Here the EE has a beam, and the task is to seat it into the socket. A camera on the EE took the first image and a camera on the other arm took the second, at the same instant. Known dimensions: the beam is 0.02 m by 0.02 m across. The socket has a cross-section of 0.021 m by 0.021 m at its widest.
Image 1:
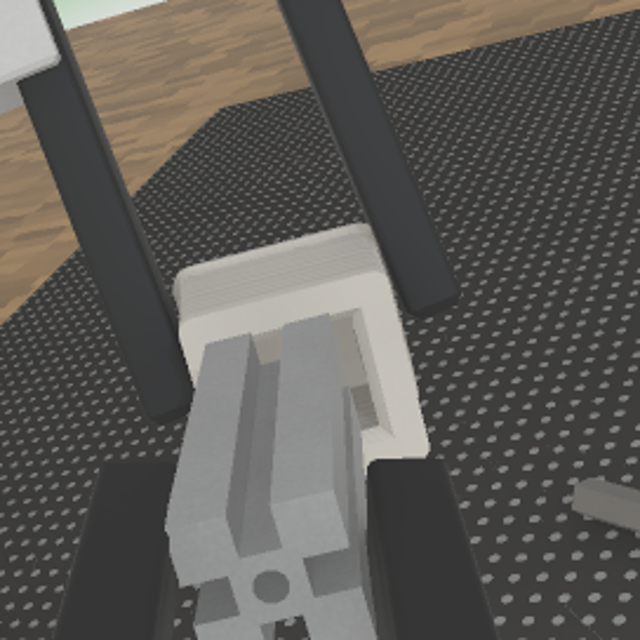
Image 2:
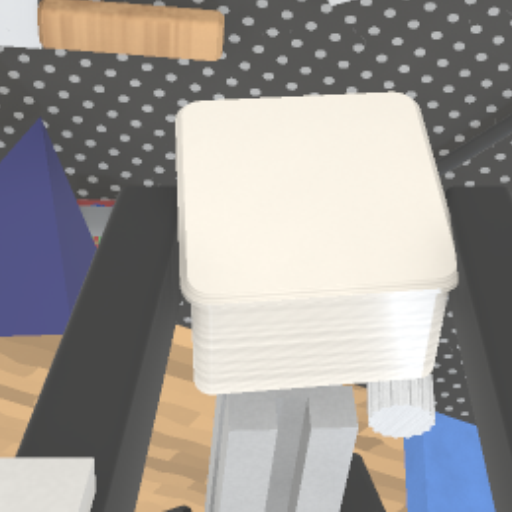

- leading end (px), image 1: (284, 386)
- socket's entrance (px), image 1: (306, 392)
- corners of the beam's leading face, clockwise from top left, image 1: (205, 343), (328, 312), (360, 427), (240, 456)
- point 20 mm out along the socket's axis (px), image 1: (316, 445)
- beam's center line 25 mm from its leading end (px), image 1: (279, 454)
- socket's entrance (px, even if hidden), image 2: (303, 285)
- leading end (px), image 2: (288, 373)
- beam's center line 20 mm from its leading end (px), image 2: (276, 446)
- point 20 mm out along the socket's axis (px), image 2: (298, 360)
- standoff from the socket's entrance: 12.1 mm
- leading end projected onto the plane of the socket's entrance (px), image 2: (291, 327)
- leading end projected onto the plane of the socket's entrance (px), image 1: (279, 356)
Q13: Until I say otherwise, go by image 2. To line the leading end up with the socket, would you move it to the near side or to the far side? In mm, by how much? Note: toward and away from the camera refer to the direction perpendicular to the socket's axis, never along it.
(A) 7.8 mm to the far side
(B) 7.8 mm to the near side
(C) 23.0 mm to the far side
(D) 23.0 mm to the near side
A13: A
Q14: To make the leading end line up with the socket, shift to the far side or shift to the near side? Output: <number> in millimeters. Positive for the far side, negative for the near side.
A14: 7.8
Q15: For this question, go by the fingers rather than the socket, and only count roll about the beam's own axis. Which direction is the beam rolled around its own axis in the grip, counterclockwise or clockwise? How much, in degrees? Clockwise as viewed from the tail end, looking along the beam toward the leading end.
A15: 15° counterclockwise
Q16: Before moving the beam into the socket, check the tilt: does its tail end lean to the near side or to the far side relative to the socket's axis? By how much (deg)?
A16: 3° to the near side
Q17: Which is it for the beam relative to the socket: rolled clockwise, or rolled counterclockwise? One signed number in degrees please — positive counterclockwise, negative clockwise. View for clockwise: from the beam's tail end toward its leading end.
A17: 1
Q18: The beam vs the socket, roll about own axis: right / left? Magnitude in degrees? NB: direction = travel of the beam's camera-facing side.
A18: 1° left
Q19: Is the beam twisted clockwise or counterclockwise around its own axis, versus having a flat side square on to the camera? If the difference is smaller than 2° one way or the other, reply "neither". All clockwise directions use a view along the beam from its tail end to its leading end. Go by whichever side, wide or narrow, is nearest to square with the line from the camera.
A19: clockwise
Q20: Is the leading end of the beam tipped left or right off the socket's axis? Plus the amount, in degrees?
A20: 4° right
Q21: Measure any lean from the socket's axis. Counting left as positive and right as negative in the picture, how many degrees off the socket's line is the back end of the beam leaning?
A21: 4°
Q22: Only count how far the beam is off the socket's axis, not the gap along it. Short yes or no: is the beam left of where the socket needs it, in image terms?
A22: Yes
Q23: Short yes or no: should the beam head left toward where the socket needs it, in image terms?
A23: No
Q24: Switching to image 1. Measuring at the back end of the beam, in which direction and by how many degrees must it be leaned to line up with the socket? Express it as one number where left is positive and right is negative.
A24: -4°
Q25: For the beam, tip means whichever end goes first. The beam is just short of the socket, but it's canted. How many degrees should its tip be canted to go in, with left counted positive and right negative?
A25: +4°
